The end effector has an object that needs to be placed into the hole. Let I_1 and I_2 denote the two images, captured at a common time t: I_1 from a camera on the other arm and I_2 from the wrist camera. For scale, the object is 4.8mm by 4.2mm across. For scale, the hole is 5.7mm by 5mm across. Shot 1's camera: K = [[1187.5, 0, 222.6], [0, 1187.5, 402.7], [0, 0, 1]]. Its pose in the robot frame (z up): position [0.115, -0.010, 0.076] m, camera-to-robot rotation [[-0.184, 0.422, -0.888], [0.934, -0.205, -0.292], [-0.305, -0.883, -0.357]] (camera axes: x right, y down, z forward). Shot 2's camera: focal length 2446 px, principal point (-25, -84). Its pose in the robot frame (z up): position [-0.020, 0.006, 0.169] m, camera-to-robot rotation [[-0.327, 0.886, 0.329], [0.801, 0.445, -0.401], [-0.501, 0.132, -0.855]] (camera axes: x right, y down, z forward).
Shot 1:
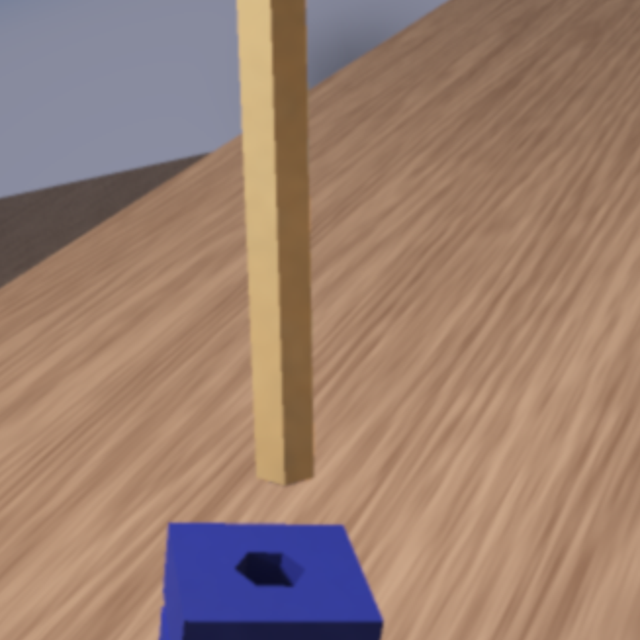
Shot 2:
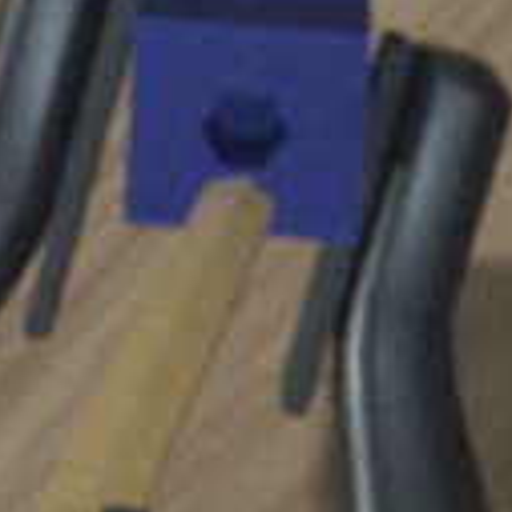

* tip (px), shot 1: (285, 472)
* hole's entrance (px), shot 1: (270, 569)
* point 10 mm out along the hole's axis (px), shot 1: (284, 455)
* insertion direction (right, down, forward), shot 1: [-0.09, 0.91, 0.40]
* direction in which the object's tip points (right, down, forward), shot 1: [0.05, 0.90, 0.43]
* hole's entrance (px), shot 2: (245, 131)
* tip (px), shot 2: (237, 210)
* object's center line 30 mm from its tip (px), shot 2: (128, 434)
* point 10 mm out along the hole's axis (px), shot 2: (239, 188)
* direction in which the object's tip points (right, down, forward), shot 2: [0.27, -0.25, 0.93]
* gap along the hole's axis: 9.4 mm
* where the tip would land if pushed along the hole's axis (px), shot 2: (242, 155)
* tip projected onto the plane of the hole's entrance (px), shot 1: (272, 580)
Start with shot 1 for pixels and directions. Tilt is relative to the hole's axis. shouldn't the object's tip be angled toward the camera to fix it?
yes
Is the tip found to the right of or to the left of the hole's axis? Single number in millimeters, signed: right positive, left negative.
0.3
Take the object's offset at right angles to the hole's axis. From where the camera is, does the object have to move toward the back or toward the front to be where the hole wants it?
back
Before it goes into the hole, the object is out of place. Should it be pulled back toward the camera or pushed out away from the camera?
Pushed out
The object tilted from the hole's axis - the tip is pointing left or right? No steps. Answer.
right
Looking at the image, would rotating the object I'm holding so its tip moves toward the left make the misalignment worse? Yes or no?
No
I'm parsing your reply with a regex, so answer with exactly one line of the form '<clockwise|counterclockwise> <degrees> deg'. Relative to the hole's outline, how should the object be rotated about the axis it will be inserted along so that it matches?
clockwise 19 deg
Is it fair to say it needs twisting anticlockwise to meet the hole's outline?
No
